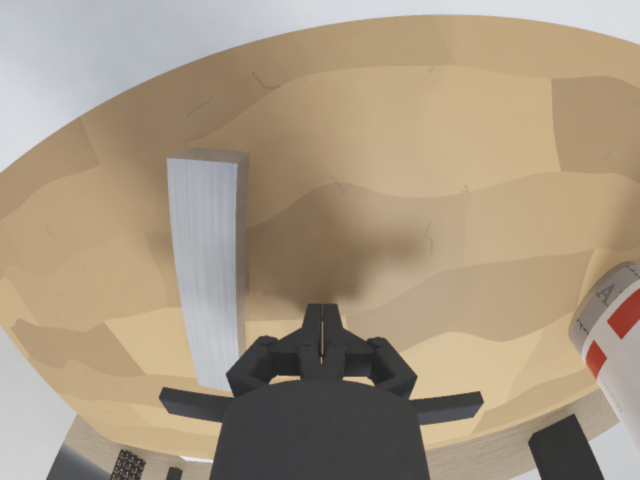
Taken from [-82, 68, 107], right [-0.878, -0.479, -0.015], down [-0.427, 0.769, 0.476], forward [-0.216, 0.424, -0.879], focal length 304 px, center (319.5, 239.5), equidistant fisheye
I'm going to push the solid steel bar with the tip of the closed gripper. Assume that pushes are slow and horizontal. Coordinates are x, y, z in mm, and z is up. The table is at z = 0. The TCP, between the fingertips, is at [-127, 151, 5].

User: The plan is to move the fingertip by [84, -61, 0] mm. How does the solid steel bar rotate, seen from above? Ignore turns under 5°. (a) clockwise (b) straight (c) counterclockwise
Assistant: c
